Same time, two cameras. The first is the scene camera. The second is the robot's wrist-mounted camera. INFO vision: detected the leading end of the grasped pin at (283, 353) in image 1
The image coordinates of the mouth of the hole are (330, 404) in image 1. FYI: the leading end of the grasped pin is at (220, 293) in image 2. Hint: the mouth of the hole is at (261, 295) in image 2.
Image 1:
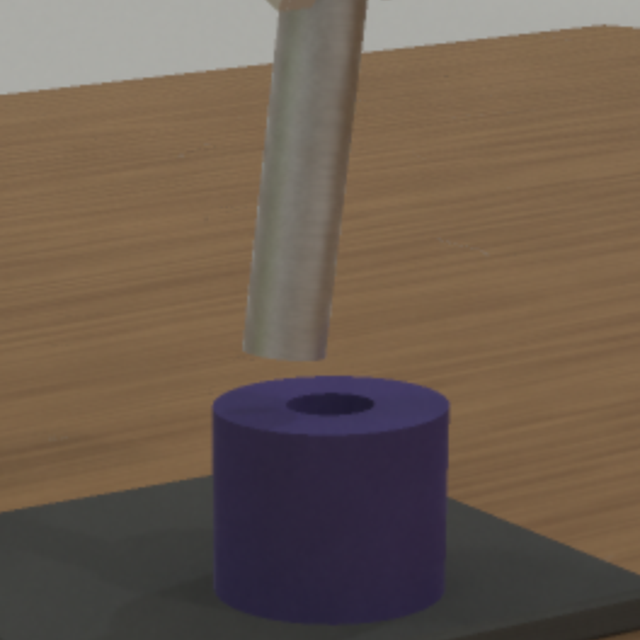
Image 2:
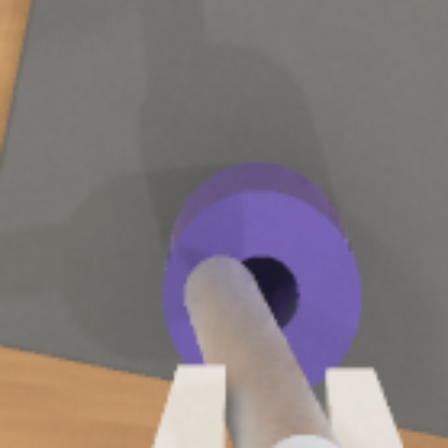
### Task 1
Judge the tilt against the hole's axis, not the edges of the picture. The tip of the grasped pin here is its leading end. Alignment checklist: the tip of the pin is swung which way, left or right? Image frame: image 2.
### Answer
left
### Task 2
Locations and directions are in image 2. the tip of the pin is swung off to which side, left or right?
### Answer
left
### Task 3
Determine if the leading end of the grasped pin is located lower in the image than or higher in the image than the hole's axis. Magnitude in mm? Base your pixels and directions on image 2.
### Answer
higher, 1.4 mm
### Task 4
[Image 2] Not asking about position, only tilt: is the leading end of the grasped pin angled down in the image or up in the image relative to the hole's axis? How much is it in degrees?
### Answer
up, 1 deg
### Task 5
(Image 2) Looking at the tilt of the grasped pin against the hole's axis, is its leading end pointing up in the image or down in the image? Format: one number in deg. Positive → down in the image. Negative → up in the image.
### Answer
-1
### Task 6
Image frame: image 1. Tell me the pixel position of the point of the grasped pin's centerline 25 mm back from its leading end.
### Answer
(317, 51)
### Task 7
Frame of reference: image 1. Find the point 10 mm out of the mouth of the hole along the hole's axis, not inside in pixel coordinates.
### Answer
(331, 289)
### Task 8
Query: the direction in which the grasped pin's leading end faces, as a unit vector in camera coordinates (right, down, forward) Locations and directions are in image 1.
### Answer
[-0.07, 0.96, 0.29]
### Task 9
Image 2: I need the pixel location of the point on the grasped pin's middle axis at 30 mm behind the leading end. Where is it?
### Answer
(267, 405)
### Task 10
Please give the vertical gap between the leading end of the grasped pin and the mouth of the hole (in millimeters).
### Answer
4.9 mm
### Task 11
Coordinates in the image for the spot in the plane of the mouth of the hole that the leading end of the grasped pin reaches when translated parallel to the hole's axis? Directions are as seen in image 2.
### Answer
(220, 280)
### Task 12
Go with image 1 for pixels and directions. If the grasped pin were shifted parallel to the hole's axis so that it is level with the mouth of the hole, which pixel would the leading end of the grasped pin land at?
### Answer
(283, 409)
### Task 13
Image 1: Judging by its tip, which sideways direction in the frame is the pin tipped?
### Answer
Left
